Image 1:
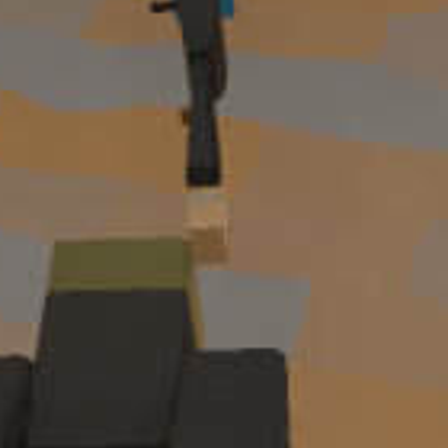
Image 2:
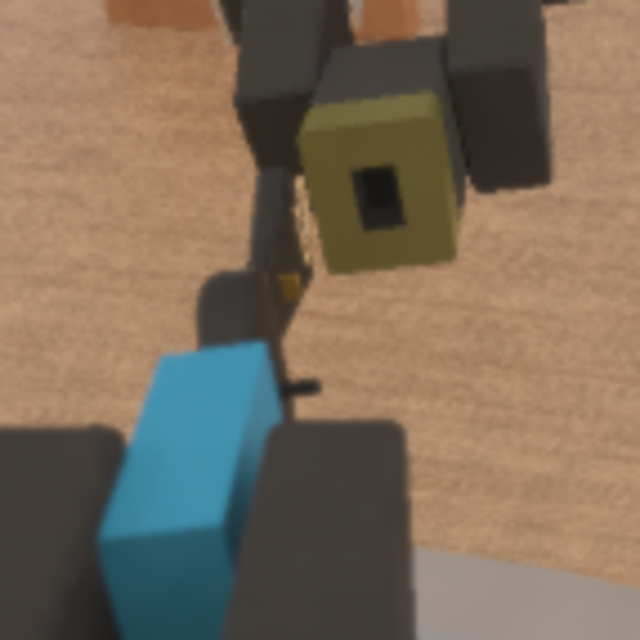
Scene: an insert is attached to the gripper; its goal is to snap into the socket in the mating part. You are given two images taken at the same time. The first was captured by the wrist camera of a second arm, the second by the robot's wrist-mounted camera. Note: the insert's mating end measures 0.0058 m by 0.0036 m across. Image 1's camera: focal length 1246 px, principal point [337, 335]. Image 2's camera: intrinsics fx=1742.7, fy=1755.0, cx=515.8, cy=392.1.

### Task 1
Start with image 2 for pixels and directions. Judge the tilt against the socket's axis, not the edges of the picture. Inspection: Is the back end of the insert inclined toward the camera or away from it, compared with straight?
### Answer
The back end is inclined 4° toward the camera.

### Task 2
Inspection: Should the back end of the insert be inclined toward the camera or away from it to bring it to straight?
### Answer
The back end should be inclined 4° away from the camera.

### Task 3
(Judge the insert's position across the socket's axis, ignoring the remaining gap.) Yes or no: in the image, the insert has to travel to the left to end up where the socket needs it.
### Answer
No

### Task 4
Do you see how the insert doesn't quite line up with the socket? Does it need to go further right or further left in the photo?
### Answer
It needs to go further right.

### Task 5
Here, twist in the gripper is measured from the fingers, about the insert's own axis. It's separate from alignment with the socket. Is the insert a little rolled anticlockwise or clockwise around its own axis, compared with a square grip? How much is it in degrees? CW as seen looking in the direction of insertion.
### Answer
anticlockwise, 7°

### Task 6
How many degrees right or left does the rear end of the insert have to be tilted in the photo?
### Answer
2° left.

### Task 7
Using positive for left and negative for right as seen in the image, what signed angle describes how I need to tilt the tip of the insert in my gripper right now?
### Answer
-2°

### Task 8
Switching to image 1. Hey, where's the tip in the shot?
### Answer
[209, 246]

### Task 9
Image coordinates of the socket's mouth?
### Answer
[132, 292]

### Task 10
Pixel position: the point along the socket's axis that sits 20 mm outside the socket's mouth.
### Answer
[146, 157]

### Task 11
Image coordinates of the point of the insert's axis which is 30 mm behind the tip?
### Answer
[202, 52]

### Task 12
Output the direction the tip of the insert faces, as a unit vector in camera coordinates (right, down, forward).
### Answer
[0.09, 0.79, -0.61]

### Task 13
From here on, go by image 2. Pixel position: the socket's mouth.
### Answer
[378, 198]

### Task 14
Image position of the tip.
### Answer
[290, 206]

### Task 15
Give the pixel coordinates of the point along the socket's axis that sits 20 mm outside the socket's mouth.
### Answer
[354, 291]

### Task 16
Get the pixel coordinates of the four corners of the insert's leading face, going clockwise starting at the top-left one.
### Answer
[266, 180], [303, 175], [314, 231], [278, 236]

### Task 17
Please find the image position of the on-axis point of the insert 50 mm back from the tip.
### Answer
[223, 469]

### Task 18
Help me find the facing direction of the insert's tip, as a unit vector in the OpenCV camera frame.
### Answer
[-0.02, -0.46, 0.89]

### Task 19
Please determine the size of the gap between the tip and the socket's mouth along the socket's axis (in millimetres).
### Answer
4.2 mm

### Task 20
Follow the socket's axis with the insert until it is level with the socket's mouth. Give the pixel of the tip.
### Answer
[296, 188]

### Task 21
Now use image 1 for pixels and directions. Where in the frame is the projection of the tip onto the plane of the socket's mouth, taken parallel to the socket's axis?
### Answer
[207, 276]
